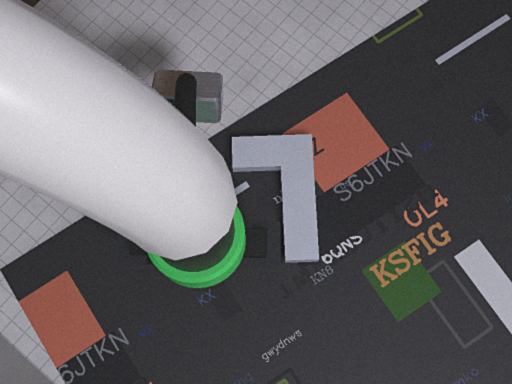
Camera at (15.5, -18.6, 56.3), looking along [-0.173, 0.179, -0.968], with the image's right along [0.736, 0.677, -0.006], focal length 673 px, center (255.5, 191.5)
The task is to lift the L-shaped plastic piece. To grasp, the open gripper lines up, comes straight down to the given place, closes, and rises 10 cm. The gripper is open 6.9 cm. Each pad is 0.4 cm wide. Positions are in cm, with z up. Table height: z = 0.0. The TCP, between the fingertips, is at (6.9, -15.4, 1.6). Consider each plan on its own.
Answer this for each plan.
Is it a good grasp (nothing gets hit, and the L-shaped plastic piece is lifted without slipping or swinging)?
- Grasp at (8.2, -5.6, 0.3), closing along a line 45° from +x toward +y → Yes
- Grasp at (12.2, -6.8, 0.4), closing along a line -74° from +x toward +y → No
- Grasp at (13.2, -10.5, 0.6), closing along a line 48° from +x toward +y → No
